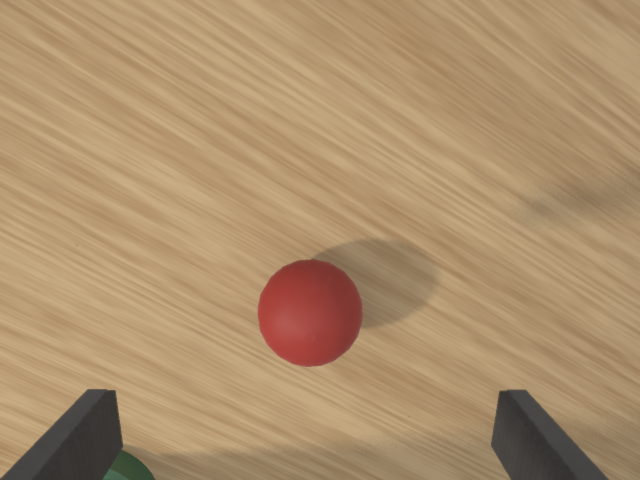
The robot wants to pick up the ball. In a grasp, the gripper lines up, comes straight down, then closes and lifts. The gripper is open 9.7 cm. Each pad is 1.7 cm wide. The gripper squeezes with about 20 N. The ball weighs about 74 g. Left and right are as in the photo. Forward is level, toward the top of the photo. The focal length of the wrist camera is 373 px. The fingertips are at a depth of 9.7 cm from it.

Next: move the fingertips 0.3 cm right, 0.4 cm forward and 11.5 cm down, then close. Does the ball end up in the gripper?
No.

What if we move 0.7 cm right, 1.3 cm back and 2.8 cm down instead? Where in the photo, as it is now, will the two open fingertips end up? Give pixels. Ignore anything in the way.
(188, 391) and (472, 391)

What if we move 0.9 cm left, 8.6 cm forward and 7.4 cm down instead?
(161, 97) and (407, 102)

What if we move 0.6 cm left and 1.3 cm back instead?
(104, 460) and (466, 459)

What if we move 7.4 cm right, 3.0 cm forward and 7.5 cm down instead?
(369, 233) and (588, 236)

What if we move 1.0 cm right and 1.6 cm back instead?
(164, 468) and (521, 467)

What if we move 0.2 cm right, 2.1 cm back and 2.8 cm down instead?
(175, 410) and (454, 410)

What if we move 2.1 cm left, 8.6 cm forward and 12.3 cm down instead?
(176, 108) and (362, 111)
